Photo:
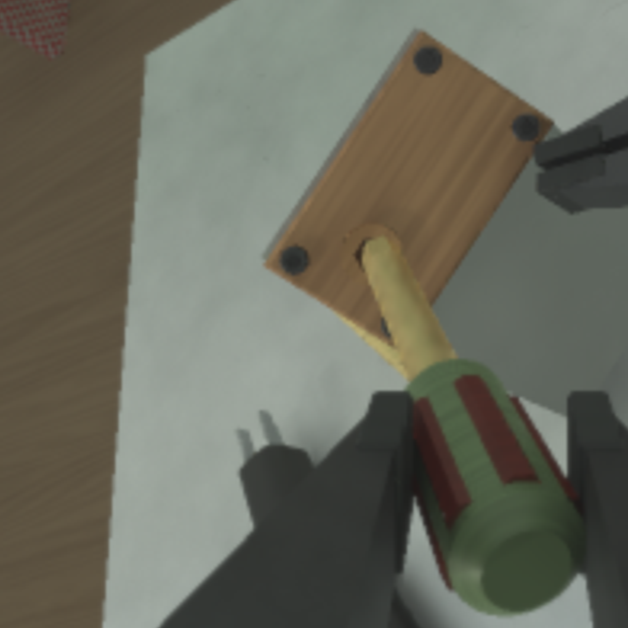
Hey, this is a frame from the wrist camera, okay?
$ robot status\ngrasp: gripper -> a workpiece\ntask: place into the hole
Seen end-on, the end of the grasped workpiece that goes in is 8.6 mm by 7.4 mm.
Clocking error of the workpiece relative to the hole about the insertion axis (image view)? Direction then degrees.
CCW 22.4 deg

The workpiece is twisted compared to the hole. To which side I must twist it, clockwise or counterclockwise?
Clockwise

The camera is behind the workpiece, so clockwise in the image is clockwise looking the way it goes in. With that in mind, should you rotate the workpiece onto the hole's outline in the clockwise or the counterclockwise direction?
Rotate it in the clockwise direction.

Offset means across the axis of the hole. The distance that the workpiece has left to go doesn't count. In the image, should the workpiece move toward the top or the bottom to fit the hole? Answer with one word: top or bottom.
bottom

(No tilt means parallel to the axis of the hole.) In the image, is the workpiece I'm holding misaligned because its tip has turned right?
No

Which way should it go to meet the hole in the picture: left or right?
Left

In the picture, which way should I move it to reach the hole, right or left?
left

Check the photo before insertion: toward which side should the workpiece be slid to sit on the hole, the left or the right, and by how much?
The left, 1.6 mm

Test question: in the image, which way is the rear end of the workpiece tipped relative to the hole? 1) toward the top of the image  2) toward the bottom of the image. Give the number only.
2
